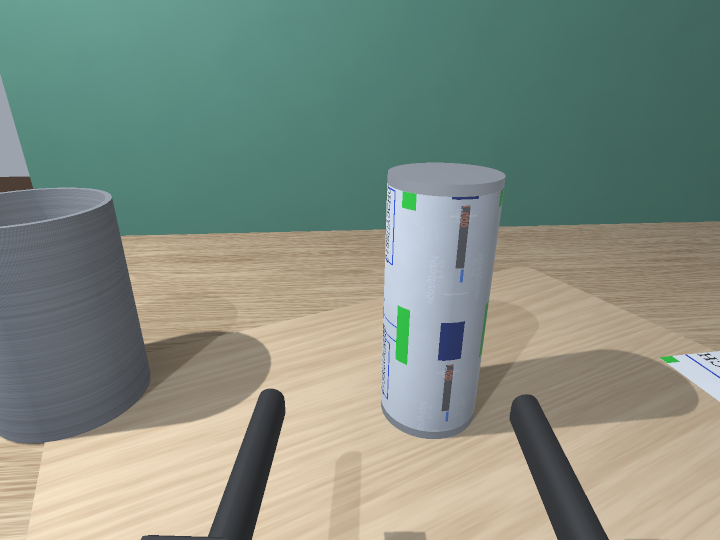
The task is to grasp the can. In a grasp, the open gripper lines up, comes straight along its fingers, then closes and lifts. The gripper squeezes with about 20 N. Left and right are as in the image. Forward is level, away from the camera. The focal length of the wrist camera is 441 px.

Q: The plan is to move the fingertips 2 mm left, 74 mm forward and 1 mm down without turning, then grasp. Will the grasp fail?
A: Yes

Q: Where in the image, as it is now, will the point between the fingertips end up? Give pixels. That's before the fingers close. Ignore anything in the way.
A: (382, 309)
